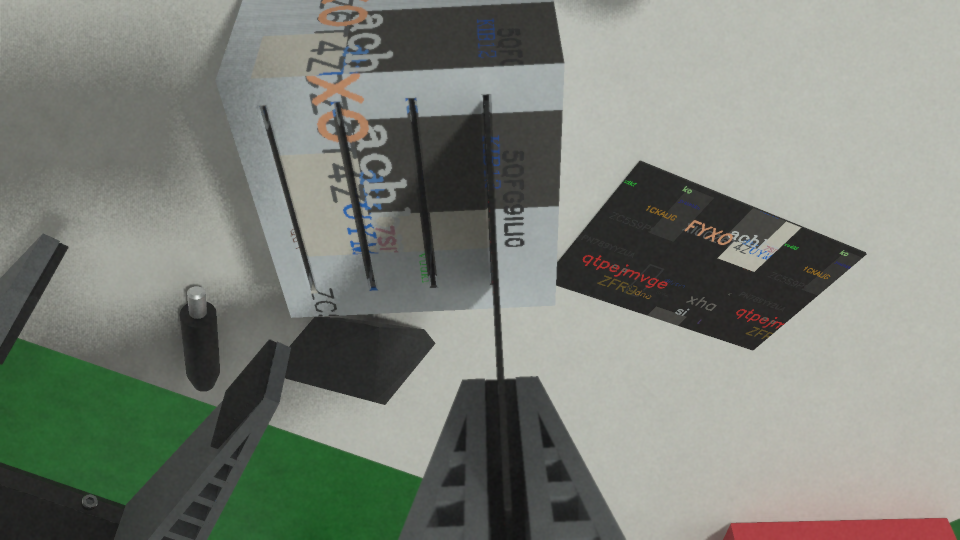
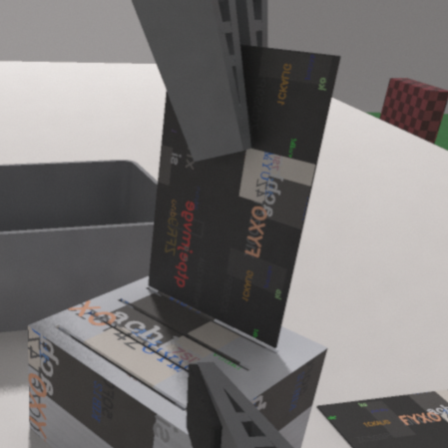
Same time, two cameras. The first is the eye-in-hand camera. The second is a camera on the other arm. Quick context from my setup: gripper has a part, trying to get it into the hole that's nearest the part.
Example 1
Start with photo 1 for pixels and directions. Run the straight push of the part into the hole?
Yes. It's lined up and straight, so push it straight in.
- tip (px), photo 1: (490, 203)
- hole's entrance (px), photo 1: (490, 200)
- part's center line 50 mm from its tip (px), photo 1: (500, 393)
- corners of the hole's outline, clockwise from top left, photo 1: (482, 101), (489, 100), (496, 280), (491, 280)
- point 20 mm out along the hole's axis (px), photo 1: (493, 266)
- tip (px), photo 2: (206, 314)
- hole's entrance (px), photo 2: (206, 317)
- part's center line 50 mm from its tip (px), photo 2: (227, 172)
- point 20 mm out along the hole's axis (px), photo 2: (214, 264)
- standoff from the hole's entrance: 1.0 mm
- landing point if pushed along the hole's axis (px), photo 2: (206, 316)
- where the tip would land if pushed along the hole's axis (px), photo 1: (490, 200)
